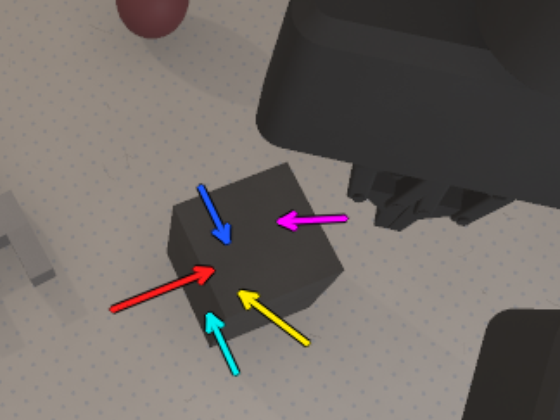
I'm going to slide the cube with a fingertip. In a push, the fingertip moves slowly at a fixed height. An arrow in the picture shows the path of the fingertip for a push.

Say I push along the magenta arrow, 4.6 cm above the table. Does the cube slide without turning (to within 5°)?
No
